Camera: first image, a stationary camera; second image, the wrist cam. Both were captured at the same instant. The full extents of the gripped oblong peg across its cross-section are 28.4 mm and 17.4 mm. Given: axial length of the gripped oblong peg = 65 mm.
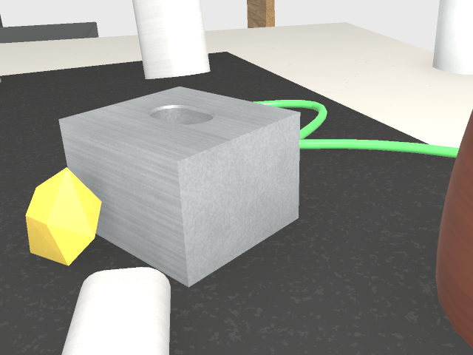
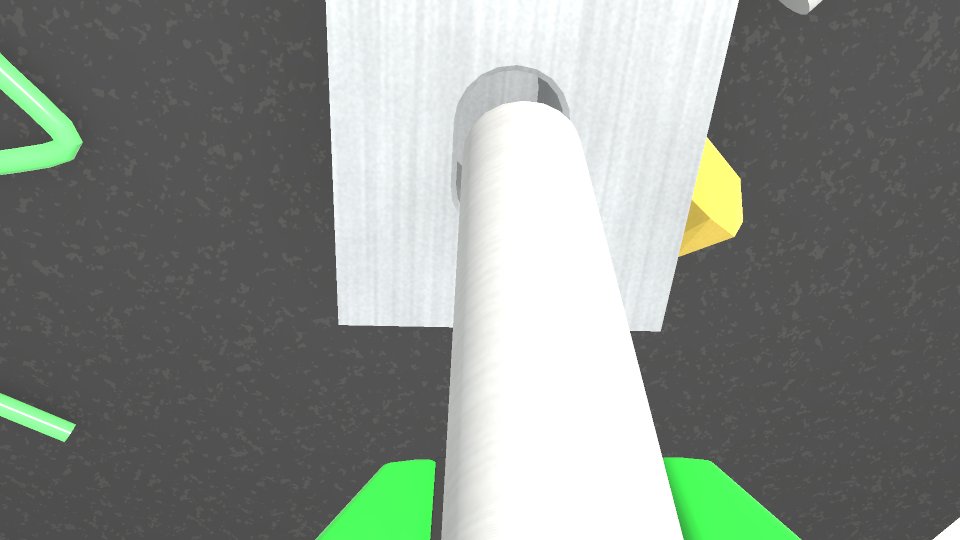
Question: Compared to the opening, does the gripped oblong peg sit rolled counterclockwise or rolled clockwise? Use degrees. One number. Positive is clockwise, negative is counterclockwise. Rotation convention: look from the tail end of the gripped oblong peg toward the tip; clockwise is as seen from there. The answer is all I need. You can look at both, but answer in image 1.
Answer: -5

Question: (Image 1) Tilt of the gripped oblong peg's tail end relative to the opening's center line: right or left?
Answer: Left

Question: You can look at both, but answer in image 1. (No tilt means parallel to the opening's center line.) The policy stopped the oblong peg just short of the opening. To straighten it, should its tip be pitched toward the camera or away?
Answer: Its tip should be pitched away from the camera.

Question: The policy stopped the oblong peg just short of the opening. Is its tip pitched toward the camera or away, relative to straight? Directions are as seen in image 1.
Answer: Its tip is pitched toward the camera.
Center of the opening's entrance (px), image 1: (180, 114)
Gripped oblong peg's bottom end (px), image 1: (177, 75)
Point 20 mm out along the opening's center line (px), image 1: (176, 64)
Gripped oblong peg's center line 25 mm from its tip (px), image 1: (167, 8)
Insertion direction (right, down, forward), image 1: [0.04, 0.91, 0.41]
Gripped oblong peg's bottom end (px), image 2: (521, 189)
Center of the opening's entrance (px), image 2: (509, 157)
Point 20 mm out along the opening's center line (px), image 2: (524, 200)
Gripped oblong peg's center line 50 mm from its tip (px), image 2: (546, 477)
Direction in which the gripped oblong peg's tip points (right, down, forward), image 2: [0.01, -0.62, 0.79]
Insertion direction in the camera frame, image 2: [-0.07, -0.47, 0.88]
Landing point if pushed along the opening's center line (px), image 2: (509, 157)
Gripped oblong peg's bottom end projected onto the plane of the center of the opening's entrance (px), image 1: (180, 114)

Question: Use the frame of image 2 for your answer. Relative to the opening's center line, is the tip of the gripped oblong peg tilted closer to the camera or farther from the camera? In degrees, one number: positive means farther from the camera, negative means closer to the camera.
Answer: -8
